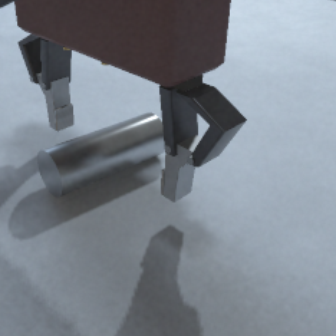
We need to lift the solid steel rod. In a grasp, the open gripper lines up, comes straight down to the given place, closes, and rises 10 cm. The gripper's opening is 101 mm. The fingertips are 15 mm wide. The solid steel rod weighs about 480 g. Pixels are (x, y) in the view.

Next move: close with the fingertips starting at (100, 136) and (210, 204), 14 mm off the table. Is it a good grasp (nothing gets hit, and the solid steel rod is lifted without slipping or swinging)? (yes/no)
yes
